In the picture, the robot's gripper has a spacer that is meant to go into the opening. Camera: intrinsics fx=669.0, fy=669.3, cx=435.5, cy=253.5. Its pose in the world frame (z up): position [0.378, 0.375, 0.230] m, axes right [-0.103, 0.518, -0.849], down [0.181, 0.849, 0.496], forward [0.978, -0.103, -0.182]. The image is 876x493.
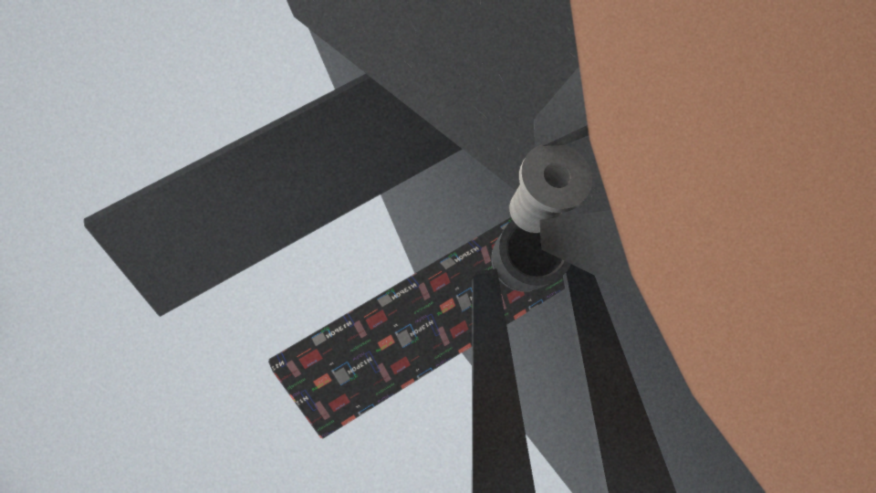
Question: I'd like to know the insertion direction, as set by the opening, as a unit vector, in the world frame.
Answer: [0.99, 0.00, -0.12]
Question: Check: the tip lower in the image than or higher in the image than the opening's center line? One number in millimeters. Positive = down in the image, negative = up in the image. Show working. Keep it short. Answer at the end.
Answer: Tip at [533, 210], opening at [536, 248]
Gap along the axis ≈ 4.0 mm
Pushed straight in, it lands at [530, 213]
Its miss has a component of 34.8 px up in the image
Scale that way ≈ 4.13 px/mm
Offset = 34.8 / 4.13 = 8.4 mm
Answer: -8.4
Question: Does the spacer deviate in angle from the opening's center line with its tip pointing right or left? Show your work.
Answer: Tip at [533, 210]
10 mm back along its center line: [545, 192]
If it were straight, that would be at [539, 201]
The difference has a component of 6.2 px right
At about 4.54 px/mm, that's 6.2 / 4.54 = 1.4 mm
Its tail end leans asin(1.4 / 10) = 8° that way, so its tip points left
Answer: Left
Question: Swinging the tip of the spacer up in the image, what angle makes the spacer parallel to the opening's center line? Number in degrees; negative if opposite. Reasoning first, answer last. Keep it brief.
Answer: Tip at [533, 210]
10 mm back along its center line: [545, 192]
If it were straight, that would be at [539, 201]
The difference has a component of 9.7 px up in the image
At about 4.47 px/mm, that's 9.7 / 4.47 = 2.2 mm
Its tail end leans asin(2.2 / 10) = 13° that way, so its tip points down in the image
Answer: 13
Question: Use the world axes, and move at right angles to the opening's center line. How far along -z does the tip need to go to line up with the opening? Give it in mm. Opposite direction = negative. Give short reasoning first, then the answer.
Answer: Move right ≈ 1.3 mm, along [-0.10, 0.52, -0.85]
Move down in the image ≈ 8.4 mm, along [0.06, 0.86, 0.51]
z: 1.3 × -0.85 + 8.4 × 0.51 = 3.2 mm
Answer: -3.2
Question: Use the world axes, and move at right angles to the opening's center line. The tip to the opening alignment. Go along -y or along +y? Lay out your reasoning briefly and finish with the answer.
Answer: Move right ≈ 1.3 mm, along [-0.10, 0.52, -0.85]
Move down in the image ≈ 8.4 mm, along [0.06, 0.86, 0.51]
y: 1.3 × 0.52 + 8.4 × 0.86 = 7.9 mm
Answer: +y
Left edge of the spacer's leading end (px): [509, 208]
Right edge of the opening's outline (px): [565, 248]
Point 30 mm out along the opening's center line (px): [559, 228]
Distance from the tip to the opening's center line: 8.5 mm
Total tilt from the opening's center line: 15°
